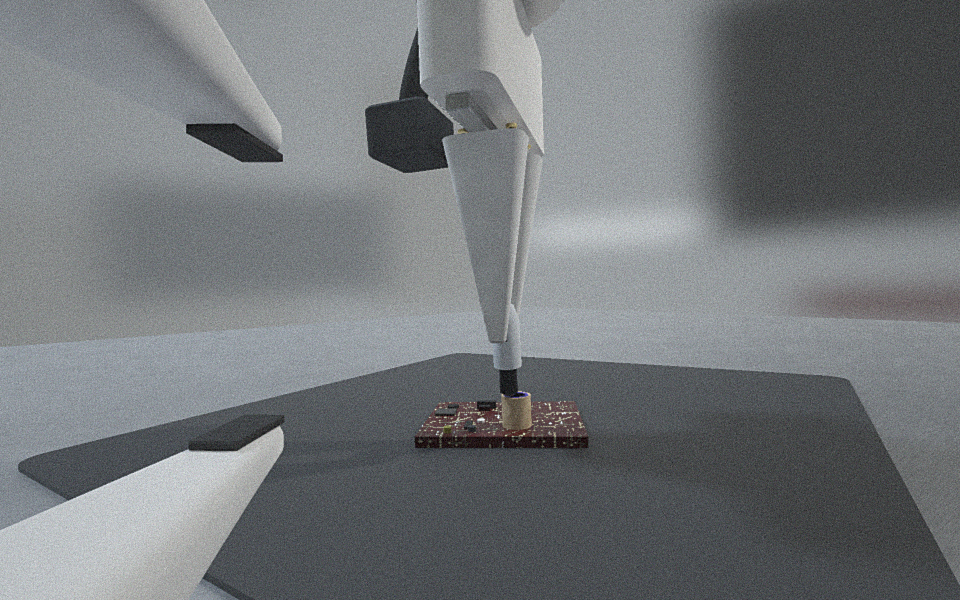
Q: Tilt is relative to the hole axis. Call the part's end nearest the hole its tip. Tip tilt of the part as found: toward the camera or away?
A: As found, the tip is tilted 8° away from the camera.
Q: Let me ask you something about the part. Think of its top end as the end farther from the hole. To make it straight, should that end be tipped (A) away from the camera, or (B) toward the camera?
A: A
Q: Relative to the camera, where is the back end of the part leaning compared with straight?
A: Toward the camera
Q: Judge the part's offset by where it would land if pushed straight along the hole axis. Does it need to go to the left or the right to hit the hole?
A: right
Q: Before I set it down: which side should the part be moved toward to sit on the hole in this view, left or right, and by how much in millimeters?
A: Right, 3.2 millimeters
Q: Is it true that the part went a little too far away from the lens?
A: No
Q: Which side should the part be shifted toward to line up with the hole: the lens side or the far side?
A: the far side
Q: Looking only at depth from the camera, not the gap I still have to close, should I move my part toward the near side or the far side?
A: Toward the far side.
